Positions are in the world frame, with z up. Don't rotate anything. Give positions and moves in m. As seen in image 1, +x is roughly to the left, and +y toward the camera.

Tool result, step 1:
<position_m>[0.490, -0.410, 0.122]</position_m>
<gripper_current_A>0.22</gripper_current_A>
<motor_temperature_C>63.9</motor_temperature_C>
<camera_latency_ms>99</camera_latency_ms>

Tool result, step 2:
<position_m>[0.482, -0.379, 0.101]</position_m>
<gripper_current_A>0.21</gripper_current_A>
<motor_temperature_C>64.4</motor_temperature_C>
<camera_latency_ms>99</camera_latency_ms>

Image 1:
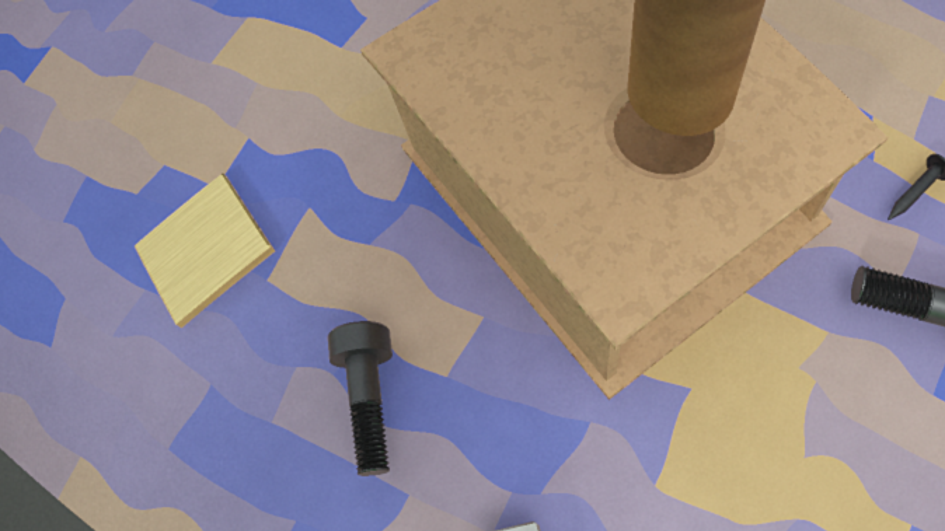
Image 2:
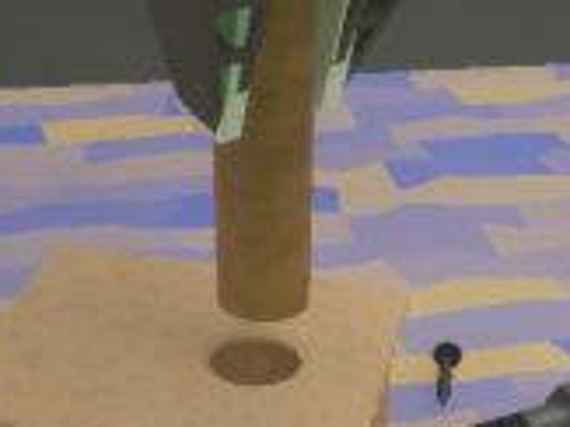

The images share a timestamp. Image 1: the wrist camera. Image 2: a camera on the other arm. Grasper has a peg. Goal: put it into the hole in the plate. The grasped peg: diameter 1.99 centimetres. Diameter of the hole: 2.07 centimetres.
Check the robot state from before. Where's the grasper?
[0.482, -0.379, 0.101]

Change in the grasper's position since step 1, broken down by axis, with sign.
[-0.008, 0.031, -0.021]

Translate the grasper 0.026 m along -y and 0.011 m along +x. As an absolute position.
[0.493, -0.405, 0.101]
